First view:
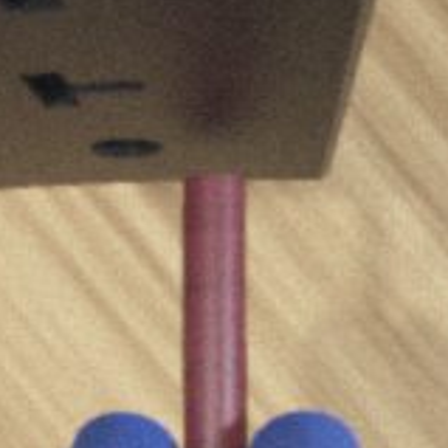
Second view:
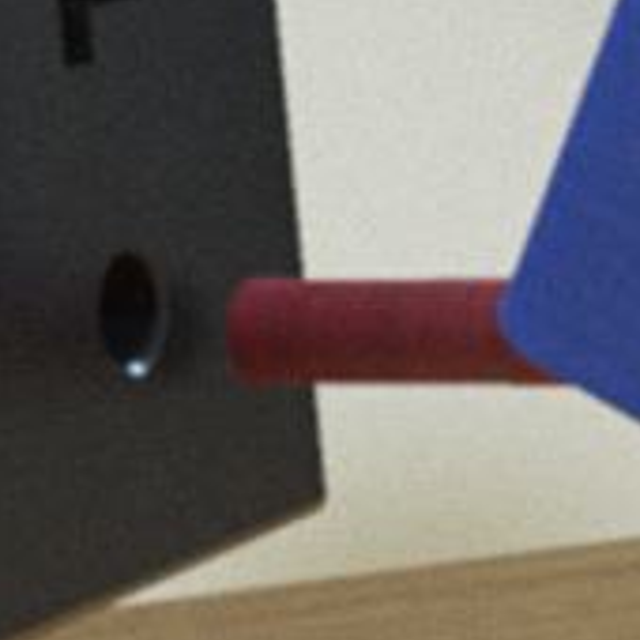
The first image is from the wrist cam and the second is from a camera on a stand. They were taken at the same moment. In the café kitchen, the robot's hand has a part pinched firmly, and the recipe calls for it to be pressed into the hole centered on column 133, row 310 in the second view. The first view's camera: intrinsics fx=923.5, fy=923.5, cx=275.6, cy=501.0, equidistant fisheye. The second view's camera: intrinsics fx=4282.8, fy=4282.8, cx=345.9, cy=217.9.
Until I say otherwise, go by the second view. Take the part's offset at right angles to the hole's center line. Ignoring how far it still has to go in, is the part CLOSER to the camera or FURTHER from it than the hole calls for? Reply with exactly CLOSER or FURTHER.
FURTHER
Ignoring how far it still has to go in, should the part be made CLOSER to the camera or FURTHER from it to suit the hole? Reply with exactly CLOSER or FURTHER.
CLOSER
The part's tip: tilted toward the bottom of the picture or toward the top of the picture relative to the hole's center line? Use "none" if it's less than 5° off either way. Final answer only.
none
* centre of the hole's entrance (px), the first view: (126, 148)
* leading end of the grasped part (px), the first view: (214, 181)
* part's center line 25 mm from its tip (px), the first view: (214, 391)
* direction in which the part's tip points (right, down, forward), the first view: [0.00, -0.99, -0.13]
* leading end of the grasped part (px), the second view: (254, 331)
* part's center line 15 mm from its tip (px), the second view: (436, 331)
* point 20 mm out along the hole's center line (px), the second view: (379, 310)
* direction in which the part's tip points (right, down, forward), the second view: [-0.86, 0.01, 0.51]
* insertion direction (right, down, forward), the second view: [-0.86, 0.01, 0.51]
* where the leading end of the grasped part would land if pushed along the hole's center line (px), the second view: (214, 331)
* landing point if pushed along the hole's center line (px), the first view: (215, 153)
